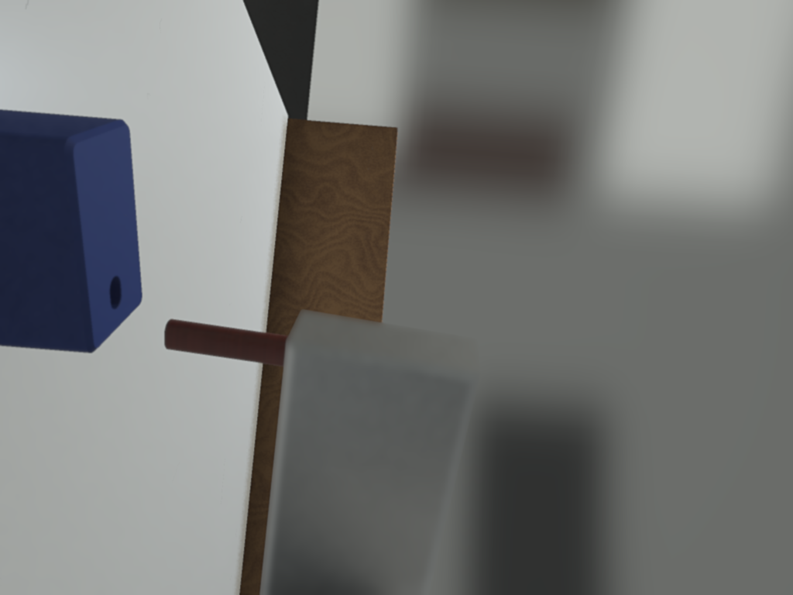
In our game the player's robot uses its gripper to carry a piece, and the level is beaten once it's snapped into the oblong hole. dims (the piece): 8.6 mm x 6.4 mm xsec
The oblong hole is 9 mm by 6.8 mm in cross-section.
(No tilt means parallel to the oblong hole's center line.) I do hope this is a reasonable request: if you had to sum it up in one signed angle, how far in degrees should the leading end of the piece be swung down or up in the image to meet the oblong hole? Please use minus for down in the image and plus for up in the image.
-4°
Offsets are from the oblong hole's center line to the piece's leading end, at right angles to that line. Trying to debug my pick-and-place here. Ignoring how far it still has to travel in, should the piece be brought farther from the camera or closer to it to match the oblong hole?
Closer
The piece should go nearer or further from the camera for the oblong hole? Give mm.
Nearer, 3.2 mm.
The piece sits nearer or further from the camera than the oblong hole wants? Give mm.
Further, 3.2 mm.
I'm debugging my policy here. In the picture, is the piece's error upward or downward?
Downward
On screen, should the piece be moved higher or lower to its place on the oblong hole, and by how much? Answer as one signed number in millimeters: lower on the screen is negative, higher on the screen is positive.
+9.7 mm
